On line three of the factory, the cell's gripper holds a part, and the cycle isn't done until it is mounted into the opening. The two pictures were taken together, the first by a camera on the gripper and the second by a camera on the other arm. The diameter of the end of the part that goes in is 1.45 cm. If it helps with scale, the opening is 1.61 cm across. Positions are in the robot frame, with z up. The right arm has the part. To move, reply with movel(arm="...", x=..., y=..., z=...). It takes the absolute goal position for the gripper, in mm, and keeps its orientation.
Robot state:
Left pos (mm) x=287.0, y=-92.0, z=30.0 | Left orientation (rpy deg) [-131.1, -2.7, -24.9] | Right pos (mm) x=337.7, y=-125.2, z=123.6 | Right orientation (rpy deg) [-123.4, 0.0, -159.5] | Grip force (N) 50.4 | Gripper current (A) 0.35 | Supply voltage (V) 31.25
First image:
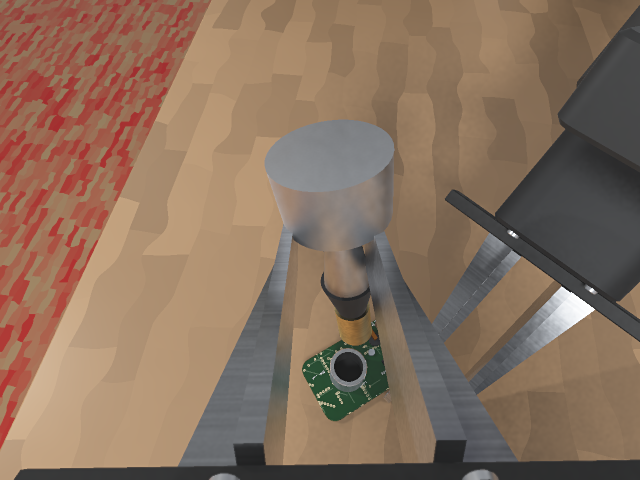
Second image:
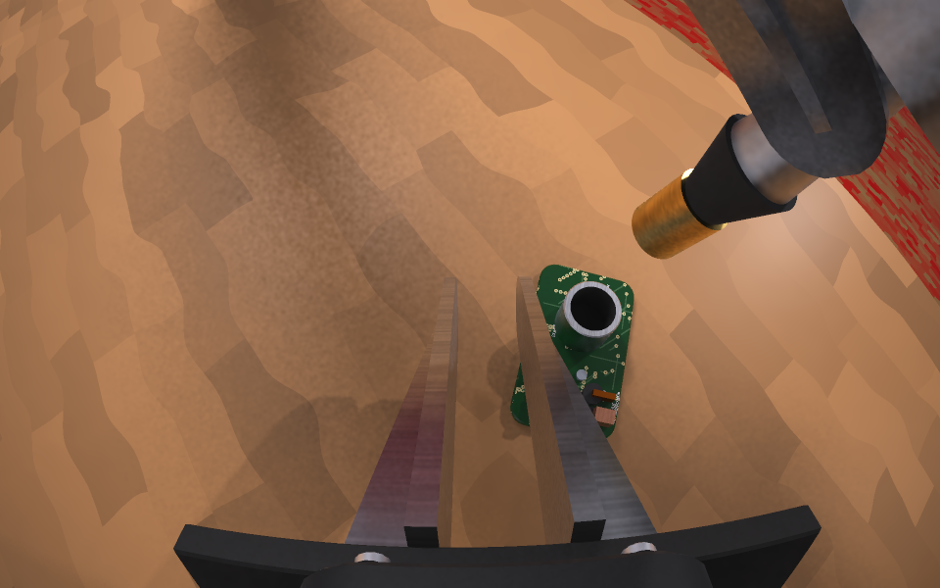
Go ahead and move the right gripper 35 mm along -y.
movel(arm="right", x=337.7, y=-160.2, z=123.6)

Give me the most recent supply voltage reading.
31.25 V

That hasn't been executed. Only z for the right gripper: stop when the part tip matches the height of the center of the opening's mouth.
movel(arm="right", x=337.7, y=-125.2, z=69.5)
